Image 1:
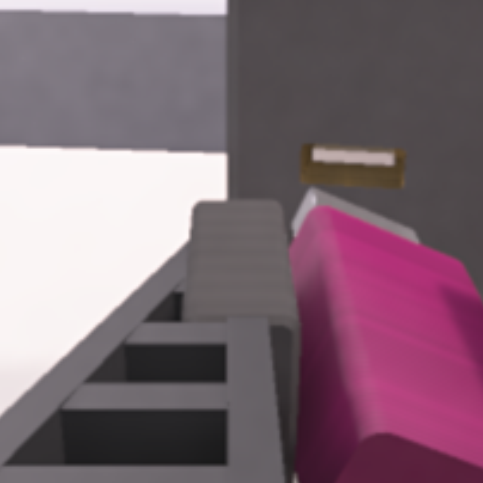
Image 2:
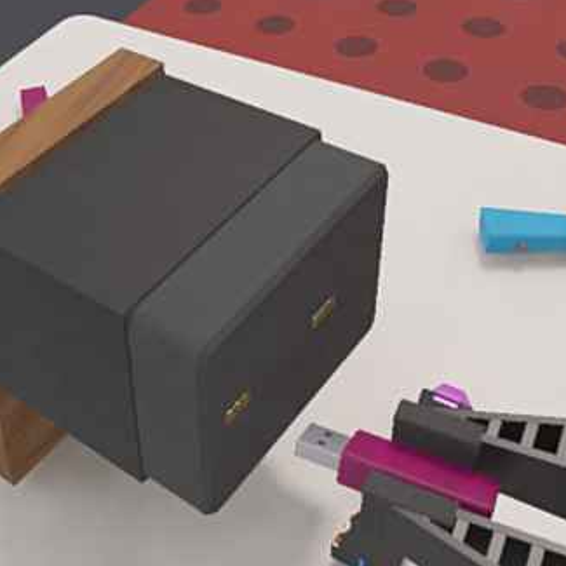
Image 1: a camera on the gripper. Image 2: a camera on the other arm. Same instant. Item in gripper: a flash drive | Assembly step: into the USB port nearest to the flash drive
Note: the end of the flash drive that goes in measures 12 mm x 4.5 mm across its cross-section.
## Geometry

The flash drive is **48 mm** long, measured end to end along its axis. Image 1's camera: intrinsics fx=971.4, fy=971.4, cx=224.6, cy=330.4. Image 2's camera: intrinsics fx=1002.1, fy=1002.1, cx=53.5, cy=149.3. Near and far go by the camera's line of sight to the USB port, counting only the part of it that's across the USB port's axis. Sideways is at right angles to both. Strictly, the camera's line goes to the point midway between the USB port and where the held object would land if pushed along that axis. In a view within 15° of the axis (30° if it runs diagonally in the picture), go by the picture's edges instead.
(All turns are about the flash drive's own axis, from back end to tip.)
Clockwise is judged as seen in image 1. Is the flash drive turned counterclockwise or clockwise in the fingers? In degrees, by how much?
clockwise, 24°
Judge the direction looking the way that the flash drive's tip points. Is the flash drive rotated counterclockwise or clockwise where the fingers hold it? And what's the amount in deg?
clockwise, 24°
